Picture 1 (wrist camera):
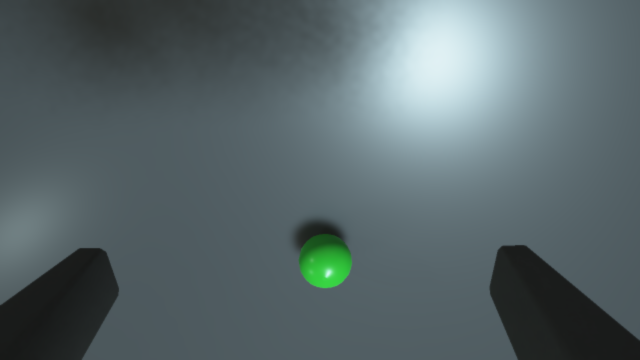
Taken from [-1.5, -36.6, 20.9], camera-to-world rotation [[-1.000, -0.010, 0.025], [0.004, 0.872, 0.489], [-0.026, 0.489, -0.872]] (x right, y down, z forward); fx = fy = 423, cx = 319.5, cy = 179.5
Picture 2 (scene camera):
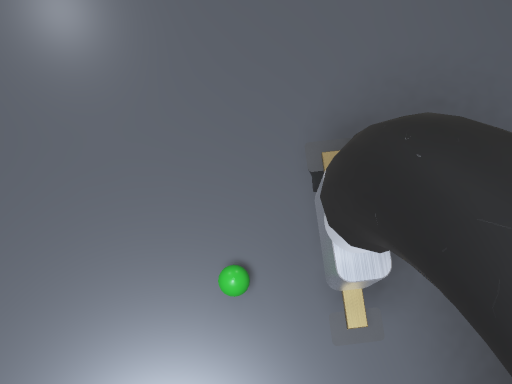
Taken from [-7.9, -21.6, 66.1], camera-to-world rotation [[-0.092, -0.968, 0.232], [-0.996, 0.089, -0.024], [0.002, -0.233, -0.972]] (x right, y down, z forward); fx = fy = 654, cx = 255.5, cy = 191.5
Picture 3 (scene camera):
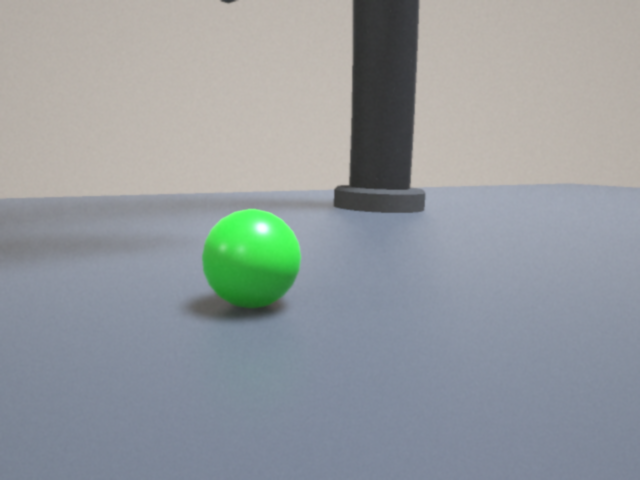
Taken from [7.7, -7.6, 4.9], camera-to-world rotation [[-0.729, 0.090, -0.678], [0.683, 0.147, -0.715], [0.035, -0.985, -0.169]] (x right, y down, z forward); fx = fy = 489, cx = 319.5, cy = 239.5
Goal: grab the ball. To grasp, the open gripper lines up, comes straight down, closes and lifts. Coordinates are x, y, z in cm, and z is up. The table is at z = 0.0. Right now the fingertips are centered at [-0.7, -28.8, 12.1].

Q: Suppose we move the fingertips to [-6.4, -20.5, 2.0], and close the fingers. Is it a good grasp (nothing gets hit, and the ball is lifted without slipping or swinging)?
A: No

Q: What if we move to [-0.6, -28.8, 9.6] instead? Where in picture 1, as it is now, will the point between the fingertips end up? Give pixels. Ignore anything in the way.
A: [300, 217]

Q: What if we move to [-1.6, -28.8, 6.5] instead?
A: [331, 173]

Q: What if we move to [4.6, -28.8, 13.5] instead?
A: [78, 305]
